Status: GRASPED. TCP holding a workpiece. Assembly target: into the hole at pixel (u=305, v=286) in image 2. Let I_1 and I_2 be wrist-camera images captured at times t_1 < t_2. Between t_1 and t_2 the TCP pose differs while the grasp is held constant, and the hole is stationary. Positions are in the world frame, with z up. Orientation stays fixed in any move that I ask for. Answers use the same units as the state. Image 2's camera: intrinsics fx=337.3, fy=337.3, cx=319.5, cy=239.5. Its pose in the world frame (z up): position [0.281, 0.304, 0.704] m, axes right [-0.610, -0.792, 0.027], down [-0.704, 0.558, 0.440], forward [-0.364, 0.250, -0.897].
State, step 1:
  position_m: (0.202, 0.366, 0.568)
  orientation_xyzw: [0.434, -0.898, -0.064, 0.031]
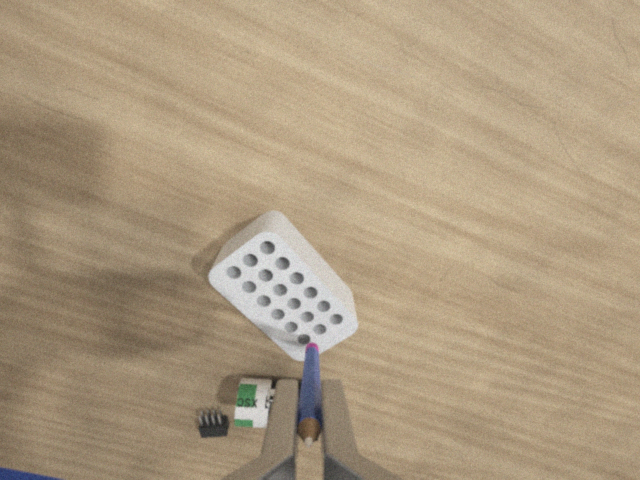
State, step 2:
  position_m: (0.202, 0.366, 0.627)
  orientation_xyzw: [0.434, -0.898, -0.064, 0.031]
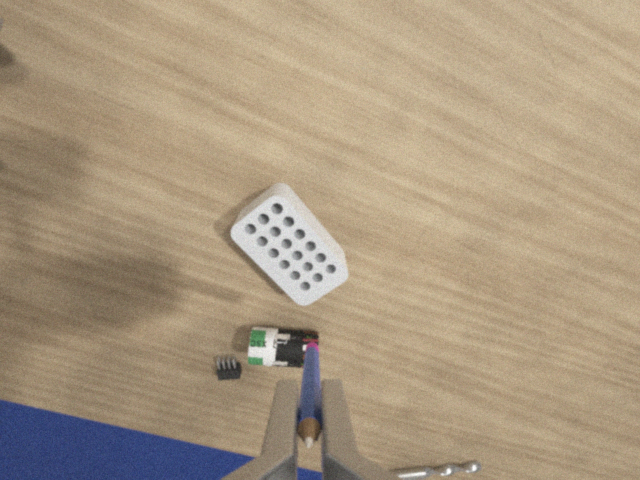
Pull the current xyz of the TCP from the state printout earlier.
(0.202, 0.366, 0.627)
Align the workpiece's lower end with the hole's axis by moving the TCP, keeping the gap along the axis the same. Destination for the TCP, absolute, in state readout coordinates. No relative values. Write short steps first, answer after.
Now at (0.202, 0.366, 0.627)
Move by (0.003, 0.004, 0.000)
x: 0.202 + 0.003 = 0.205
y: 0.366 + 0.004 = 0.370
z: 0.627 + 0.000 = 0.627
So: (0.205, 0.370, 0.627)
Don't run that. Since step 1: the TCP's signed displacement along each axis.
(0.000, 0.000, 0.059)
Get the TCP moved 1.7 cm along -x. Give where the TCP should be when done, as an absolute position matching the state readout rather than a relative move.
(0.185, 0.366, 0.627)
